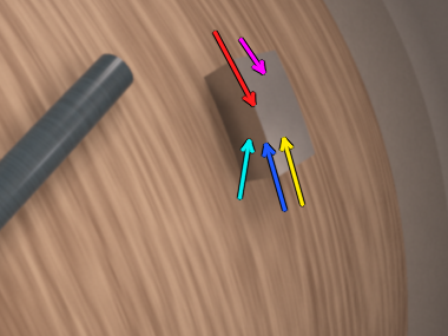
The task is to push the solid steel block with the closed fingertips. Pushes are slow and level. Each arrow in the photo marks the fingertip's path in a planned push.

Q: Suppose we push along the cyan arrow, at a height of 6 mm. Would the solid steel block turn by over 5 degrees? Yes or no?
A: Yes
